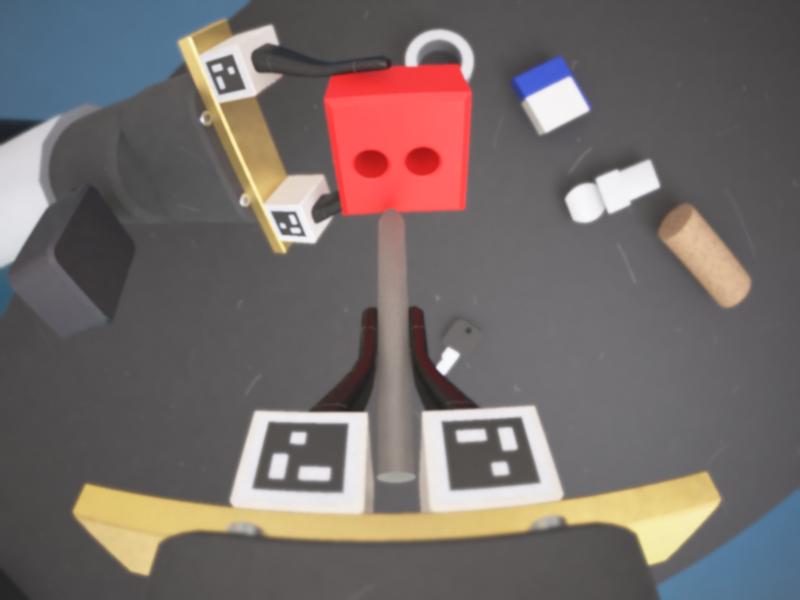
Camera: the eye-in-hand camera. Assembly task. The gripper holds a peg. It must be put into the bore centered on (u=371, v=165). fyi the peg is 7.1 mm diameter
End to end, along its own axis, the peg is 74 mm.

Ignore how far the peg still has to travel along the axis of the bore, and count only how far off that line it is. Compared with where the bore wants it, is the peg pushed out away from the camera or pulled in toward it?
Pushed out

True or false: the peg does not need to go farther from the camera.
True

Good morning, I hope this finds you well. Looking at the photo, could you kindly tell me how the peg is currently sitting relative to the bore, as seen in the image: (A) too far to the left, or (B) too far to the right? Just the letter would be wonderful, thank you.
B

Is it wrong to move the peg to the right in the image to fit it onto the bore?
Yes

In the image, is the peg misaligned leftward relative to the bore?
No
